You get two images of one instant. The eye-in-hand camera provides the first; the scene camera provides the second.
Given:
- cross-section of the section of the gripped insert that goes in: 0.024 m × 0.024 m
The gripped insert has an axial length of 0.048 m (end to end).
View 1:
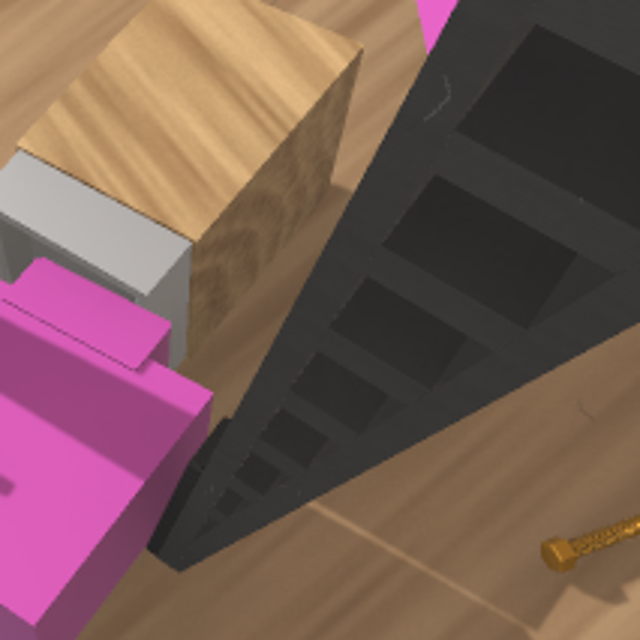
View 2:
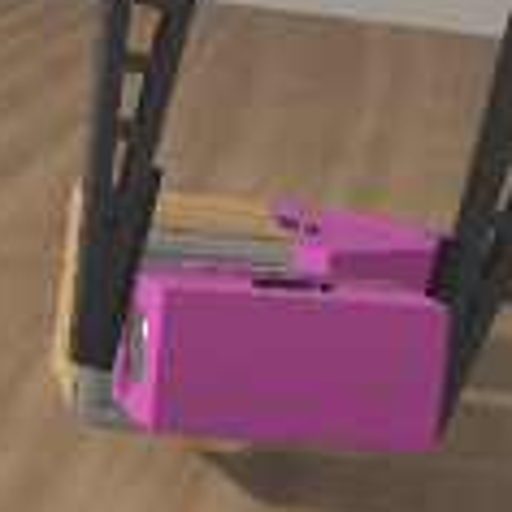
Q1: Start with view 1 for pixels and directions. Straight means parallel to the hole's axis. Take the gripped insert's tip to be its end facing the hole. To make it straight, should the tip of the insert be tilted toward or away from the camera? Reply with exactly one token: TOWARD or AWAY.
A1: TOWARD
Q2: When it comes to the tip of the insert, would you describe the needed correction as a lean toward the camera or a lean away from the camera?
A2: Toward
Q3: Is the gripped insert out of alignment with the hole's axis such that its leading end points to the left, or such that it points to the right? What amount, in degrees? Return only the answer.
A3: Left, 1°
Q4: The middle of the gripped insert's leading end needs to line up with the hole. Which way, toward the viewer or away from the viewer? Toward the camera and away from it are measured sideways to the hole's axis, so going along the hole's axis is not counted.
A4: Away
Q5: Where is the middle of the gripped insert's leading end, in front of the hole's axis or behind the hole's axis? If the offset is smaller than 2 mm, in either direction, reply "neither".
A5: In front
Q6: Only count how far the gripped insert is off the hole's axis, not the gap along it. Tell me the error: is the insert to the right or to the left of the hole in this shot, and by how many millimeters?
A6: To the right, 8.0 millimeters
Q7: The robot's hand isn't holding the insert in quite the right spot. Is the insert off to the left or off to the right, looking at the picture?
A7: It's off to the right.
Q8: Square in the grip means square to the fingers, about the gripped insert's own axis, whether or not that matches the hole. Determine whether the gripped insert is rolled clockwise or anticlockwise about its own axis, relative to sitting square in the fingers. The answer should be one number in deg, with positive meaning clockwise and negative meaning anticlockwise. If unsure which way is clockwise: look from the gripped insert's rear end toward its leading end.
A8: -9
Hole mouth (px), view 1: (67, 305)
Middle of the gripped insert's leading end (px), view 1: (107, 335)
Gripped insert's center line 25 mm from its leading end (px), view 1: (12, 449)
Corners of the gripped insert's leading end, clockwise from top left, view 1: (44, 257), (171, 322), (166, 406), (55, 345)
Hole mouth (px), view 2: (188, 337)
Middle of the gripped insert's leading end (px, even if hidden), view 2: (246, 335)
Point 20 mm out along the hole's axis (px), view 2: (201, 359)
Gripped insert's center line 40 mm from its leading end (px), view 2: (290, 363)
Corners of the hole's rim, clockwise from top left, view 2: (118, 251), (277, 267), (256, 422), (98, 406)
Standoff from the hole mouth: 1.5 mm
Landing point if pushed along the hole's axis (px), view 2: (245, 333)
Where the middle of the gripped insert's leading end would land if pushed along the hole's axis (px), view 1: (113, 328)
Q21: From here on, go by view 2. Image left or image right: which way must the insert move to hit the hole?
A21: Image left
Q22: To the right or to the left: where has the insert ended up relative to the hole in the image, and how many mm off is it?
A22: To the right, 9.7 mm
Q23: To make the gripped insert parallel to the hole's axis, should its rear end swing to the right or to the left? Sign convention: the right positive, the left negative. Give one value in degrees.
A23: -3
